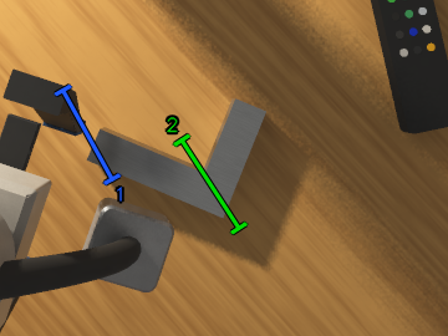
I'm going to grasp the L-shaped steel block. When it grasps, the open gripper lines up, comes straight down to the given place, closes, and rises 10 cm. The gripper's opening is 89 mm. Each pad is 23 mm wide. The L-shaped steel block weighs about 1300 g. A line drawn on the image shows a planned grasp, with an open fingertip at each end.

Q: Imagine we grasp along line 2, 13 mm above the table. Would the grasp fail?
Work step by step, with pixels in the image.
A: Open fingertips: (181, 140) and (238, 228)
Way in: clear.
The fingers overlap it by 18 mm from their tips.
Width at the pads: 56 mm
Once gripped, the pads press on it about 20° from head-on.
Weight: about 1300 g
Center of mass: (187, 160), 28 mm horizontally from the middle of where it's gripped
The pads can hold that.
Answer: No.
